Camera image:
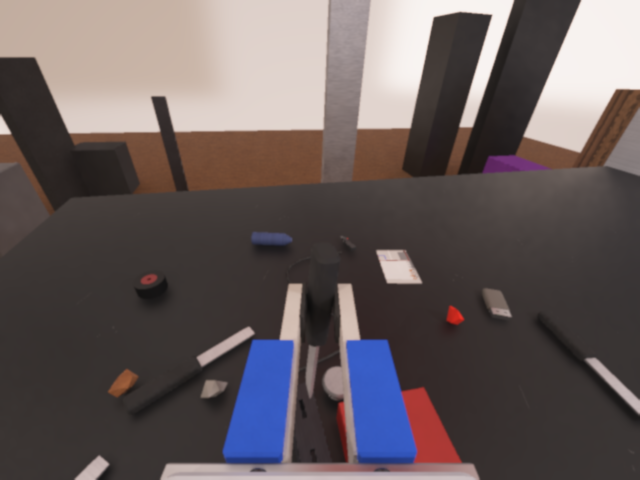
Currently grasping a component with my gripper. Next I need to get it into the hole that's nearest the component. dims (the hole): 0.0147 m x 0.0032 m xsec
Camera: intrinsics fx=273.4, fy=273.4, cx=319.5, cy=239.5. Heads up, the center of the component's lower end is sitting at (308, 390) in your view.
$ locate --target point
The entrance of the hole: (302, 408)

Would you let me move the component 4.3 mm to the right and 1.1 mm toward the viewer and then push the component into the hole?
No. That move goes the wrong way. Swing the component's tail end 3° to the left, pivoting on its bottom. Move the component 4.3 mm to the left and 1.1 mm toward the viewer. Then guide it straight in.

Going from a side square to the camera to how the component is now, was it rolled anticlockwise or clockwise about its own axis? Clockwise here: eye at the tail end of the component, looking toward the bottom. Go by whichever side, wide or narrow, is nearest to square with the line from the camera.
anticlockwise

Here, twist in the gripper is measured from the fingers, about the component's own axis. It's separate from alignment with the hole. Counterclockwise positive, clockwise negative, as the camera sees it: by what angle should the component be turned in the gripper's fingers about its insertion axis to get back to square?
-16°

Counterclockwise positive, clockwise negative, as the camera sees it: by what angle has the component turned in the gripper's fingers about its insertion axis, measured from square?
16°
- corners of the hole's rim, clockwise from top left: (298, 399), (302, 398), (306, 417), (303, 418)
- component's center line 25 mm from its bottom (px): (310, 371)
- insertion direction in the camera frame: [-0.04, 0.83, 0.55]
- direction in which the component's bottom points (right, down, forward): [-0.09, 0.84, 0.54]
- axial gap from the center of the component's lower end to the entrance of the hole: 26.1 mm
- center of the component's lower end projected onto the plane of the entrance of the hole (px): (307, 406)
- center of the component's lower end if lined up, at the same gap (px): (302, 391)
